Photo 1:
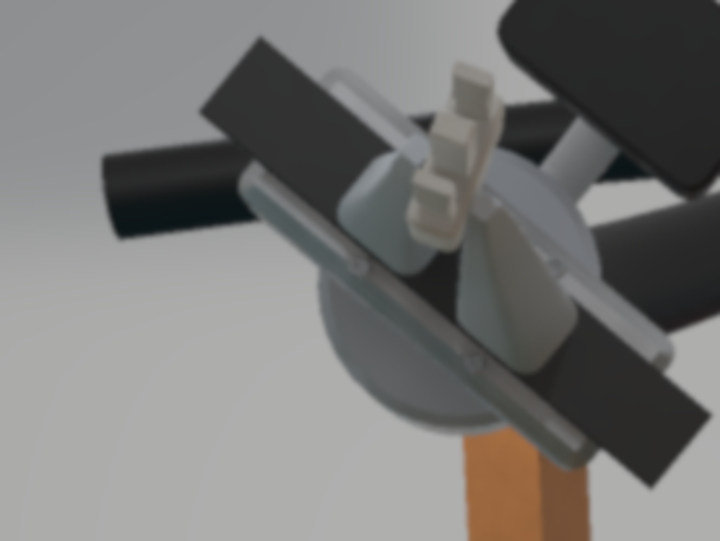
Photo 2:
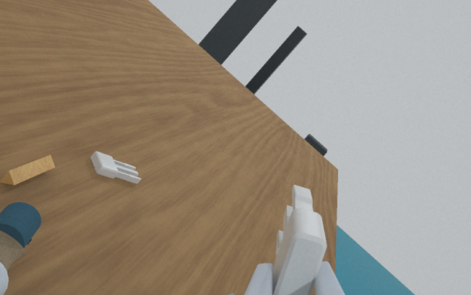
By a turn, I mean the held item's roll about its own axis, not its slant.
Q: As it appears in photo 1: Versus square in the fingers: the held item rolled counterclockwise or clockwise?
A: Counterclockwise
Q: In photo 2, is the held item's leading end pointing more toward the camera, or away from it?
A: Away
